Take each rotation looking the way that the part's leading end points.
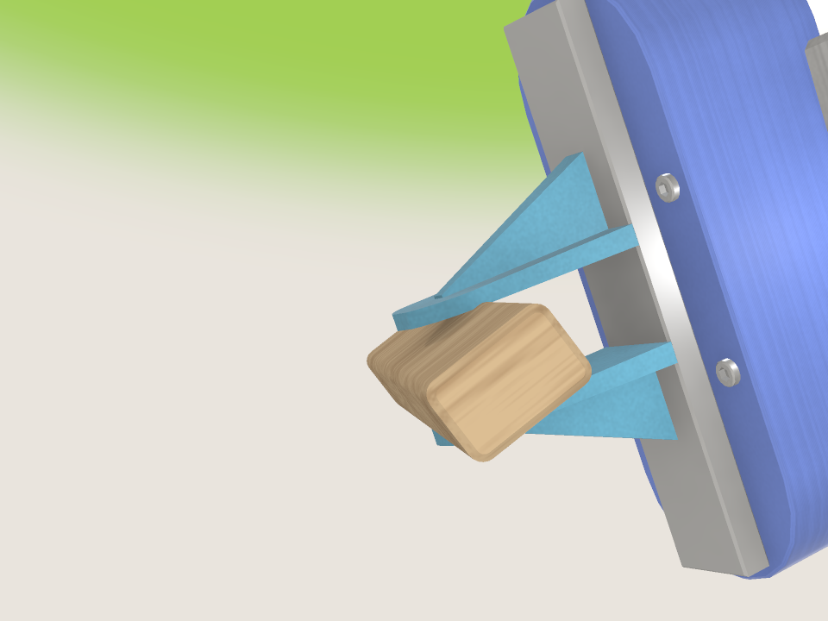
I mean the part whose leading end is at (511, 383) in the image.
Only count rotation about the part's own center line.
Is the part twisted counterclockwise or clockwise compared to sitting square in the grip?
clockwise

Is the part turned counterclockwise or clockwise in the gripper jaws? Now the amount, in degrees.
clockwise, 19°
